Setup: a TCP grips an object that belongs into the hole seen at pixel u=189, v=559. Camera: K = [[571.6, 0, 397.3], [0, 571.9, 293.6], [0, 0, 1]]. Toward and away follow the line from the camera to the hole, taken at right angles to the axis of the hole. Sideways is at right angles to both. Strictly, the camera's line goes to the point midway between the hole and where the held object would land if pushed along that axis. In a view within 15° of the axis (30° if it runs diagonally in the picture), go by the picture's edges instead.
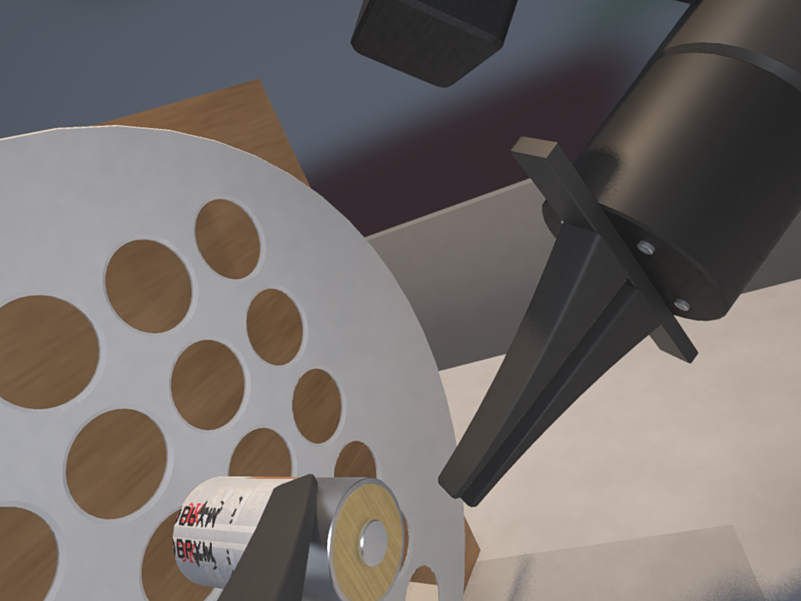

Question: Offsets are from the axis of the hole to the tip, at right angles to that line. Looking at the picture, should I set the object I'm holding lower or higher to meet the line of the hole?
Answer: lower
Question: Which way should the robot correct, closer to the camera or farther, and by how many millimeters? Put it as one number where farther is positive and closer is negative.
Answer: +11.4 mm
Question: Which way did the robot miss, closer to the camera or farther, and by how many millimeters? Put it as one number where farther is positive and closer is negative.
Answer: -11.4 mm
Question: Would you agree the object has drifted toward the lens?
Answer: Yes
